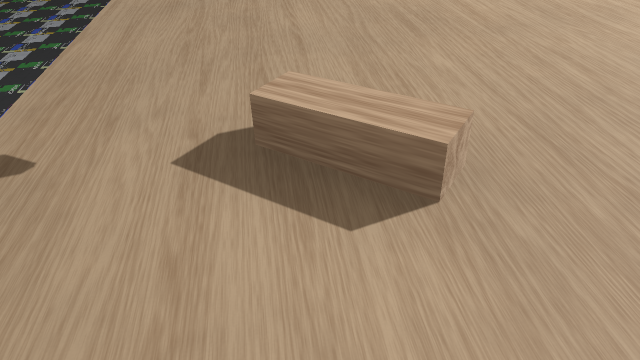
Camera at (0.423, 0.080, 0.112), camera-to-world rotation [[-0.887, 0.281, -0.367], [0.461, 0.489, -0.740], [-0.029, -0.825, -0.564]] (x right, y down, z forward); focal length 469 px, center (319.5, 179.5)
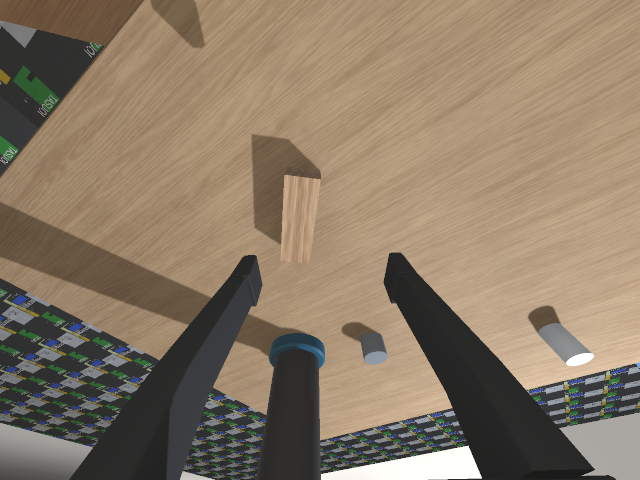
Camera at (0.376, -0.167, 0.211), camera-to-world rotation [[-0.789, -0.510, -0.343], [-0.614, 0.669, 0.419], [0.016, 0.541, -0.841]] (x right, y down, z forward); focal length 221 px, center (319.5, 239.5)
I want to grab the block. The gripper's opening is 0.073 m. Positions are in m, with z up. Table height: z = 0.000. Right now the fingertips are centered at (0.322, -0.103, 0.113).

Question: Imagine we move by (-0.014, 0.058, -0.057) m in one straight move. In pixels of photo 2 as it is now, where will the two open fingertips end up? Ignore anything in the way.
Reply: (255, 275) and (334, 274)

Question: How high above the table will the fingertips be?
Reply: 0.056 m

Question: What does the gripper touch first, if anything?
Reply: Nothing

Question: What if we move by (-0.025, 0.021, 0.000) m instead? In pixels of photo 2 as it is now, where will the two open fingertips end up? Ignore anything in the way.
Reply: (277, 307) and (388, 305)

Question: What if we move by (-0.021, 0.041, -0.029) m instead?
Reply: (264, 290) and (355, 288)

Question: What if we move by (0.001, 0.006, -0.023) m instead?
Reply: (261, 253) and (369, 251)

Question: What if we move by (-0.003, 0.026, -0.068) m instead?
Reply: (264, 240) and (346, 239)

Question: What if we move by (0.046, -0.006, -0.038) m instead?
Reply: (213, 192) and (327, 190)

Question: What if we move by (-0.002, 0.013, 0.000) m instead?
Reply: (251, 285) and (371, 283)

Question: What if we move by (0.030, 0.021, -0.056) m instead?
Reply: (227, 222) and (320, 220)

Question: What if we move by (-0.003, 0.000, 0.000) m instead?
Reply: (264, 273) and (389, 271)
